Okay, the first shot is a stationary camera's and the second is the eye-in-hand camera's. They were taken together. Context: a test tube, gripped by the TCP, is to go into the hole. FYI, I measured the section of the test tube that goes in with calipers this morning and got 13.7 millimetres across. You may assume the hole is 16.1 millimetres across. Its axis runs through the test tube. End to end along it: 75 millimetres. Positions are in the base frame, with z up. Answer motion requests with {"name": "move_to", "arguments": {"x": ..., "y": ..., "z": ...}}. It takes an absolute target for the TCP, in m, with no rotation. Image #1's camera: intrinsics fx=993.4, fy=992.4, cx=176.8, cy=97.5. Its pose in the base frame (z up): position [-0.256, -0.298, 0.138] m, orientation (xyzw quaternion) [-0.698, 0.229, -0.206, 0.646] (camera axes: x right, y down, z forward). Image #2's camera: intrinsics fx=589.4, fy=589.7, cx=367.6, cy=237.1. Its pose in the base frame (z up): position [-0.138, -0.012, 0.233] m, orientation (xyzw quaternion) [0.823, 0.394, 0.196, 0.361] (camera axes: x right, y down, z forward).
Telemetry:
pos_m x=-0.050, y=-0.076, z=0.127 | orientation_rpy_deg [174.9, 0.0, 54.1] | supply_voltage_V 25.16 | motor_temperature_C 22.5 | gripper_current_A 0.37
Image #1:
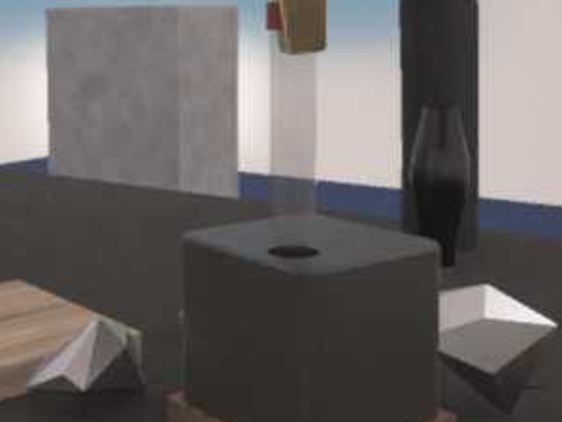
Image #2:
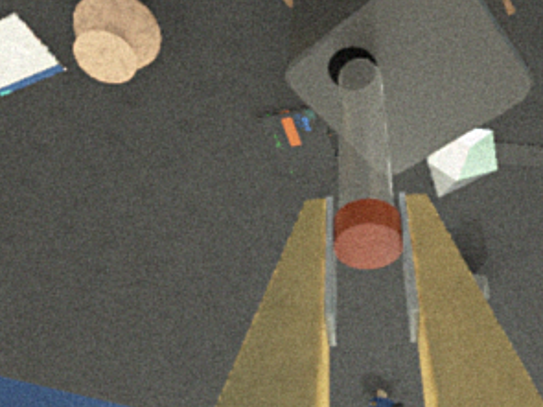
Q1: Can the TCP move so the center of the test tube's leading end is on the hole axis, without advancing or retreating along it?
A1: {"name": "move_to", "arguments": {"x": -0.051, "y": -0.078, "z": 0.127}}

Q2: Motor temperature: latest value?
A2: 22.5 C
